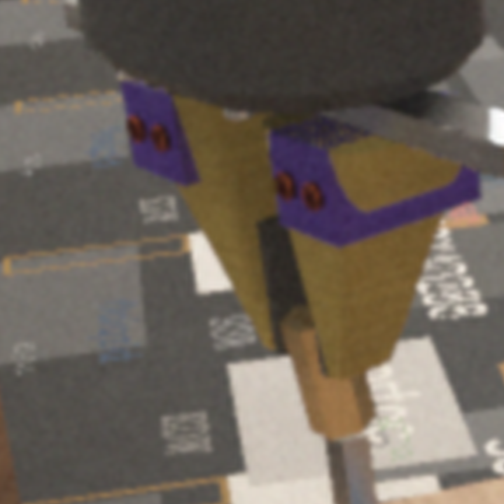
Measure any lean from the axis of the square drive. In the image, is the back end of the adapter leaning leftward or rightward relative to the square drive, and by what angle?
Leftward, 7°

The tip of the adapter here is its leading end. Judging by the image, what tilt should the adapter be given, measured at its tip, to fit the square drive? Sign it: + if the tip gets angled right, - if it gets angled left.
-7°

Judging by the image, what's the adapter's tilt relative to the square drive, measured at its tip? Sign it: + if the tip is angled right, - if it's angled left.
7°

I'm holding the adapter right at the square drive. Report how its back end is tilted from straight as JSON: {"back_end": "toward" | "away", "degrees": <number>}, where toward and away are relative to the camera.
{"back_end": "toward", "degrees": 9}
